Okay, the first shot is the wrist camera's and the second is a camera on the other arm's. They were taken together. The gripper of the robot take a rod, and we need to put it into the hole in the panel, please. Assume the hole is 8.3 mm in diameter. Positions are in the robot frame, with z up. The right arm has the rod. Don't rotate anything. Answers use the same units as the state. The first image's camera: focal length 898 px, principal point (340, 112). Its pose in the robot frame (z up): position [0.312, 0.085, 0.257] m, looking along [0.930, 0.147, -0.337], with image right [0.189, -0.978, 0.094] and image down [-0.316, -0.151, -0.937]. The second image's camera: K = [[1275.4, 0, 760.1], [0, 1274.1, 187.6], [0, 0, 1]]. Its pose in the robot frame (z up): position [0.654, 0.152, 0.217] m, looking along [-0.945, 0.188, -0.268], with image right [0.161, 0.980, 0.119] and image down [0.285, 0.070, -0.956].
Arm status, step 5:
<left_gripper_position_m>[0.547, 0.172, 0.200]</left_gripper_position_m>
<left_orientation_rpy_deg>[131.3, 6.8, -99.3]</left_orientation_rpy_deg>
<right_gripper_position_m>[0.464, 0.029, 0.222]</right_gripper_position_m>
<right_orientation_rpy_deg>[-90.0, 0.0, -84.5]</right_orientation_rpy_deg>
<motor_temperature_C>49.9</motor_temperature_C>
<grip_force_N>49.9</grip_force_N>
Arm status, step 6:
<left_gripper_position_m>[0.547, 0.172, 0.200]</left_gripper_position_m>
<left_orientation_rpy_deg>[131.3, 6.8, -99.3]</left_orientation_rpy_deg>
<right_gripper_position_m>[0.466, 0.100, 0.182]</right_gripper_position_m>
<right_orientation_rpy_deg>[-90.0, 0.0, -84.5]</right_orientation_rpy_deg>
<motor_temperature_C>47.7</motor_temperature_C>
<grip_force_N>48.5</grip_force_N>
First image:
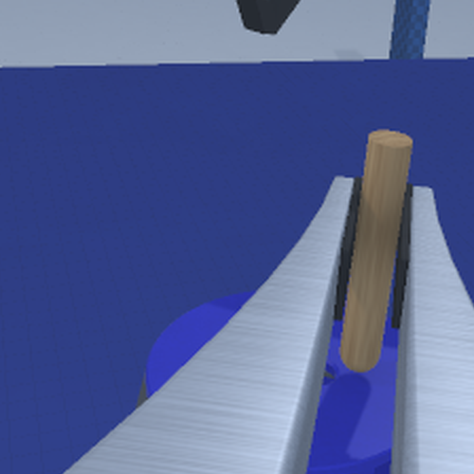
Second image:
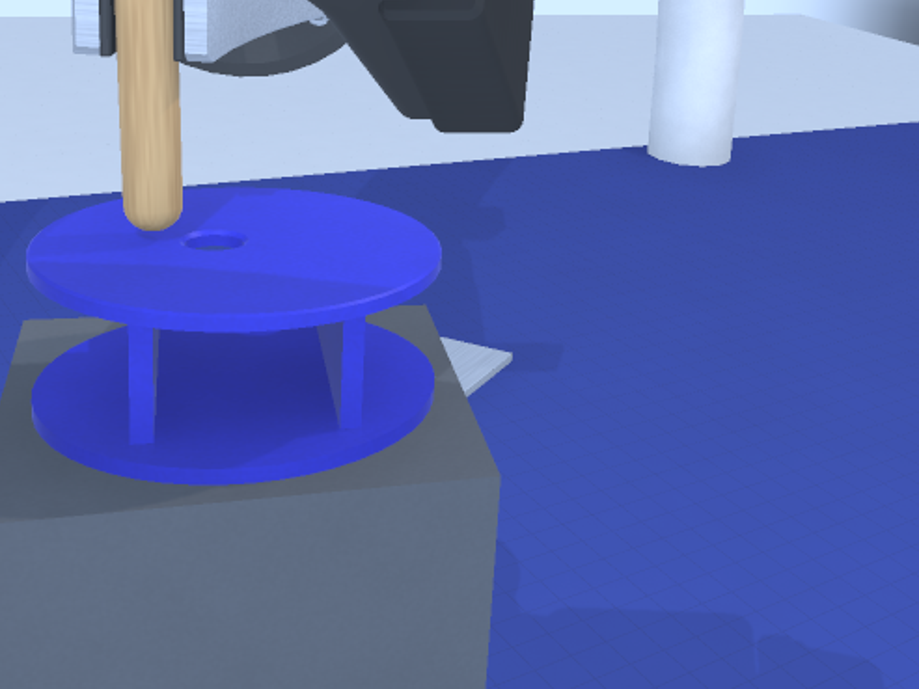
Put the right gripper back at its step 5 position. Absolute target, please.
[0.464, 0.029, 0.222]
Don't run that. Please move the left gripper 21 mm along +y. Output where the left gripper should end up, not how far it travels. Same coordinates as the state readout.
[0.547, 0.193, 0.200]
